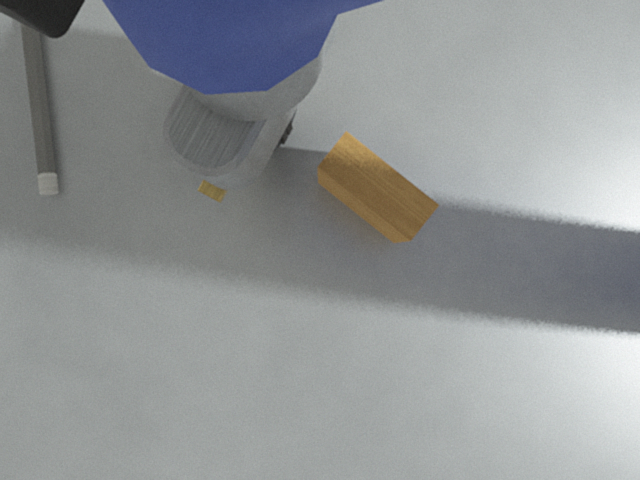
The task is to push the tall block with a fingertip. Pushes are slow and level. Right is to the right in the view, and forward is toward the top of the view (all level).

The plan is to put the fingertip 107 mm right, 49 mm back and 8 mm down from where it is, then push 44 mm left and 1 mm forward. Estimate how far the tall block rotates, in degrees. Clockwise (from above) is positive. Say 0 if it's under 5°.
13
